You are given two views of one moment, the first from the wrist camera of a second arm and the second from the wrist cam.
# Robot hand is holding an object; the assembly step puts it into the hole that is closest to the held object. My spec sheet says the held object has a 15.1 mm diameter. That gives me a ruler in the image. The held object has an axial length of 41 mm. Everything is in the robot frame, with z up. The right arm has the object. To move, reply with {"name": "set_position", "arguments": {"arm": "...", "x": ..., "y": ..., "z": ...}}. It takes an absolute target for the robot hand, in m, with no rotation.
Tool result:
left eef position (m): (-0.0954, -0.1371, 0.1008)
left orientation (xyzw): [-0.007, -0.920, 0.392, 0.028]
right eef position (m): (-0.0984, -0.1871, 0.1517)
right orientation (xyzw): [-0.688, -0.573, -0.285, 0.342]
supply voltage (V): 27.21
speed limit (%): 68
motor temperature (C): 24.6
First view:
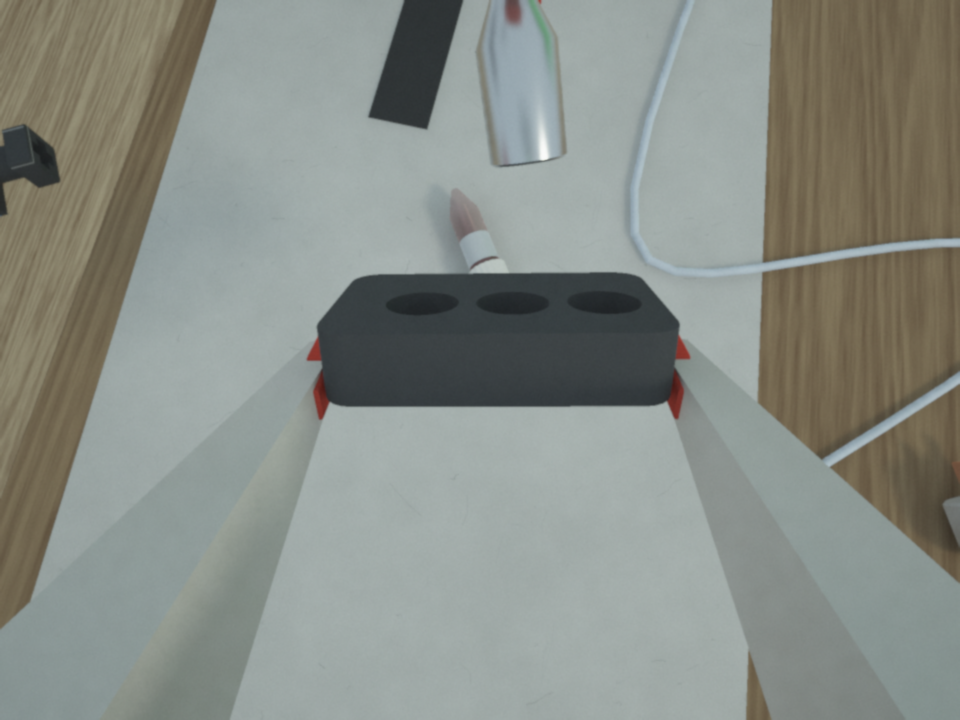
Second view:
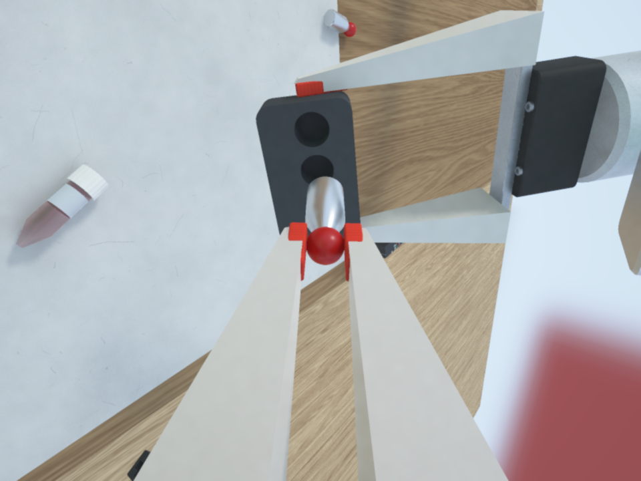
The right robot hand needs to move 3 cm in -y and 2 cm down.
{"name": "set_position", "arguments": {"arm": "right", "x": -0.0984, "y": -0.2171, "z": 0.1317}}
